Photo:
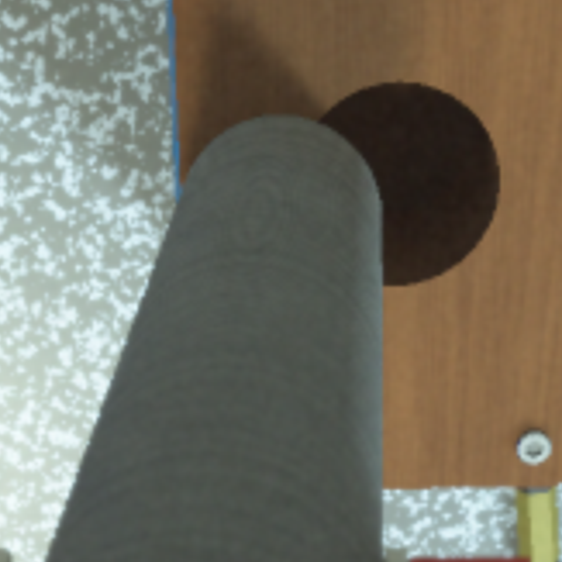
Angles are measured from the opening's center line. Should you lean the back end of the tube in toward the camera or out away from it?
away

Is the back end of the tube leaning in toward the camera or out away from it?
toward

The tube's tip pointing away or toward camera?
away

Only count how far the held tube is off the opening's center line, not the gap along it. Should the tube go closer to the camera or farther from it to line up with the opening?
Closer

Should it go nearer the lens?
Yes

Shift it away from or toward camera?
Toward

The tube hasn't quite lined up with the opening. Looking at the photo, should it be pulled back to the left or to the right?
It should be pulled back to the right.

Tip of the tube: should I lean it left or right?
Left.

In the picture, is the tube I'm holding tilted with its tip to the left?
No

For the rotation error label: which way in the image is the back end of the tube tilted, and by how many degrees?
Left, 2°
